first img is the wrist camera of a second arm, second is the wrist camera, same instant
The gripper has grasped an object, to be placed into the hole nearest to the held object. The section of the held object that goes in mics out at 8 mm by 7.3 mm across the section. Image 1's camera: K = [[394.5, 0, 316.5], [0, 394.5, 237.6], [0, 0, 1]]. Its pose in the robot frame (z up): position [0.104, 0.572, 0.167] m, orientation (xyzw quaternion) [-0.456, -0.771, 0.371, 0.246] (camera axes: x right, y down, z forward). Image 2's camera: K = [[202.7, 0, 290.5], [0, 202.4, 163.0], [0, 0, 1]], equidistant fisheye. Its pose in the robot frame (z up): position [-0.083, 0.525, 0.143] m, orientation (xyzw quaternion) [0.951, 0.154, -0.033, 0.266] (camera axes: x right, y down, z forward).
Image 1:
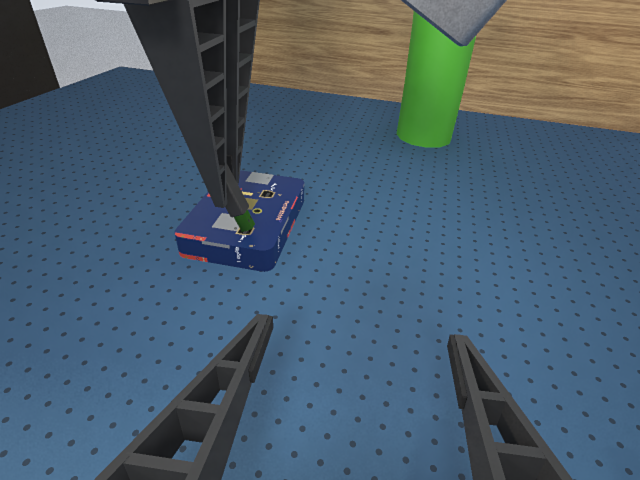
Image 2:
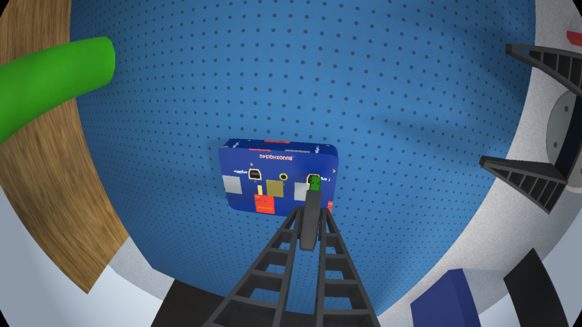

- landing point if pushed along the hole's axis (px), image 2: [316, 176]
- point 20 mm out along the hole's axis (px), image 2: [312, 195]
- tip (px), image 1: [249, 227]
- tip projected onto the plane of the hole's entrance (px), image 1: [249, 232]

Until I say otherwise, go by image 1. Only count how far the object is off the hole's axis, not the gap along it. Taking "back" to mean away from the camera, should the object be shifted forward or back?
back

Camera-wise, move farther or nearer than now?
Farther
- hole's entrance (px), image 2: [313, 179]
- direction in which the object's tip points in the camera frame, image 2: [0.16, -0.81, 0.56]
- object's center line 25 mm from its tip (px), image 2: [312, 210]
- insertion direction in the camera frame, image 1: [-0.04, 0.80, 0.60]

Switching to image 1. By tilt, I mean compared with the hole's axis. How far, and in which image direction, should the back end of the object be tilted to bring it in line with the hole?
22° to the right

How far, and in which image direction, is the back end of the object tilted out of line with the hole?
22° to the left
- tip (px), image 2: [316, 178]
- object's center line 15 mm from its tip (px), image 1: [238, 207]
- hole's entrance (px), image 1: [245, 230]

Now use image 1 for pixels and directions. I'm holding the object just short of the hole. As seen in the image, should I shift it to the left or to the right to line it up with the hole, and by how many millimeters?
To the left, 2.3 mm

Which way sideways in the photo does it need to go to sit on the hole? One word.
left

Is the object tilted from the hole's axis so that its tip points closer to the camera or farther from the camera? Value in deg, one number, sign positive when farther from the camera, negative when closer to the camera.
-12

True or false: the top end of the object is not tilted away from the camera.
False
